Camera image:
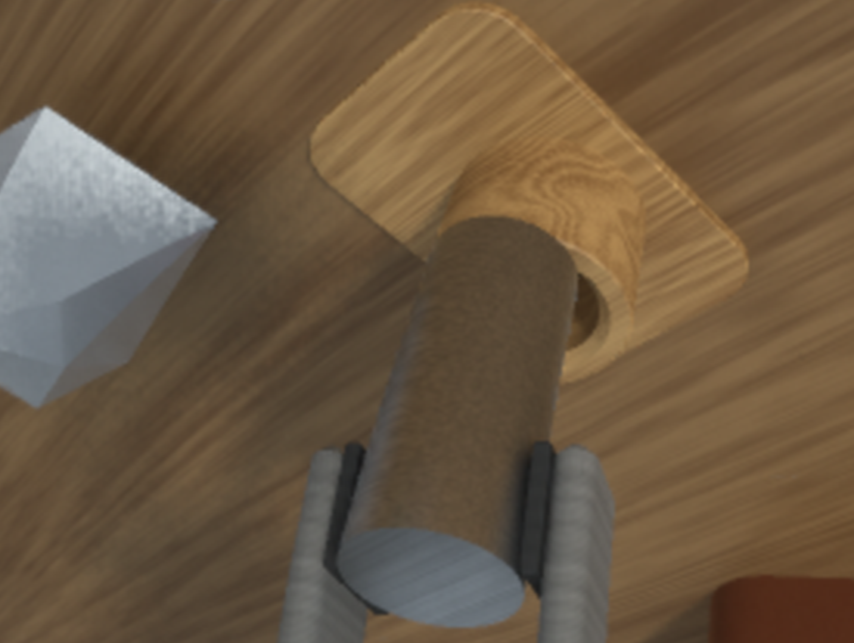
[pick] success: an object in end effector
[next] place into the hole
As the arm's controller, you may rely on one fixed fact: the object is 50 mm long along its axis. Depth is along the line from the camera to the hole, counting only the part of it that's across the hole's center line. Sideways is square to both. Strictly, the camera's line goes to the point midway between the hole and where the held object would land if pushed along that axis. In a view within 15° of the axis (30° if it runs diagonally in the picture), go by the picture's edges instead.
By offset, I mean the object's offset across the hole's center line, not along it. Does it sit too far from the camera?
No.
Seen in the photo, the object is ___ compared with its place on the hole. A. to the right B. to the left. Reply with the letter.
B
